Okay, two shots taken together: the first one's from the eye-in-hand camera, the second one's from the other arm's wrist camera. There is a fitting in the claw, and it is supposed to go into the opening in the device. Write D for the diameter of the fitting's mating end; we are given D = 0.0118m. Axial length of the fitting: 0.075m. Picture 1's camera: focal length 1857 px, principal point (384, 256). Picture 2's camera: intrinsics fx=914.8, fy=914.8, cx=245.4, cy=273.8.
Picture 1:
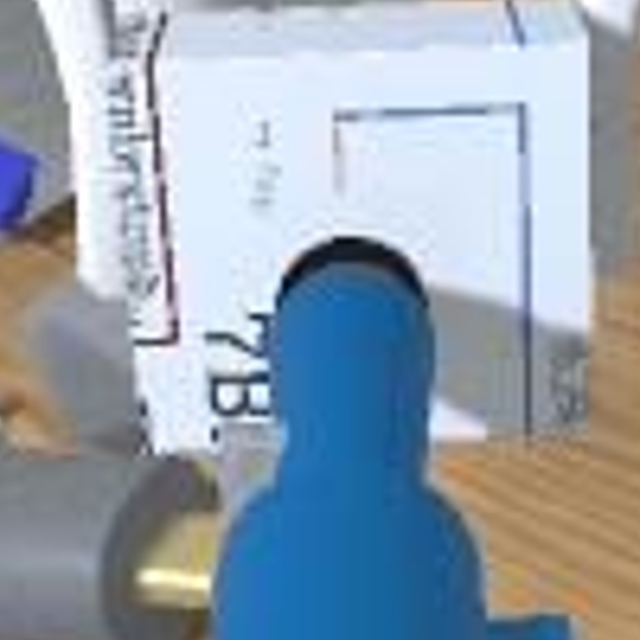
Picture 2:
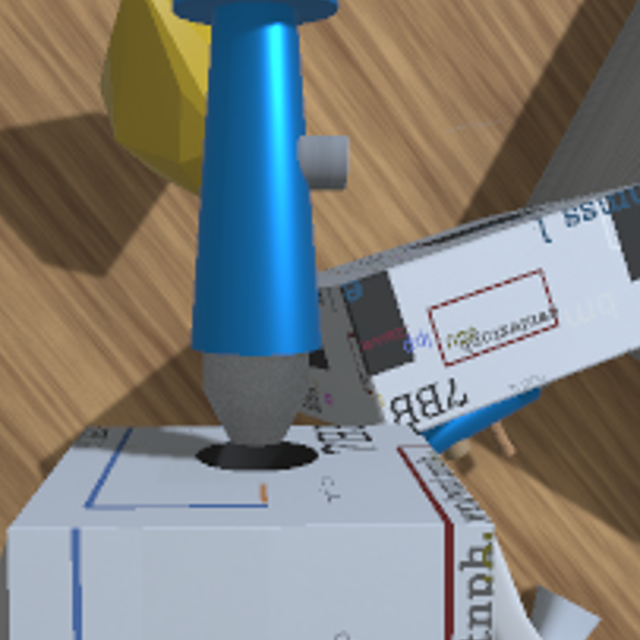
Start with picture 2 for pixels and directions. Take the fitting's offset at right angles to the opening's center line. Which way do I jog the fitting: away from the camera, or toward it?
away
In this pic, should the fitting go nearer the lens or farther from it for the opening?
Farther
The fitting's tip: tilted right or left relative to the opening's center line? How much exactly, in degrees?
0°
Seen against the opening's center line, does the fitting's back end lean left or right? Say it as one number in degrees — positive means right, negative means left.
0
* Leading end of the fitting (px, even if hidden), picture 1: (351, 298)
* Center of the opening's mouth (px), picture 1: (351, 307)
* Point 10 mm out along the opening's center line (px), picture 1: (352, 354)
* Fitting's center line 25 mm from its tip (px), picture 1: (350, 428)
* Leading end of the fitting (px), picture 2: (256, 438)
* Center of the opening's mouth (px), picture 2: (257, 454)
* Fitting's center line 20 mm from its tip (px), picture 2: (255, 258)
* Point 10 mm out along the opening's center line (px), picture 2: (256, 367)
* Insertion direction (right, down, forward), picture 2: [0.01, 1.00, 0.06]
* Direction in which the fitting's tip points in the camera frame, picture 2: [0.00, 1.00, 0.06]
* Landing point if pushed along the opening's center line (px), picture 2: (256, 459)
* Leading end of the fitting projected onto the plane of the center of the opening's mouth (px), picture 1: (351, 287)
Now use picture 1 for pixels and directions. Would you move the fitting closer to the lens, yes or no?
No
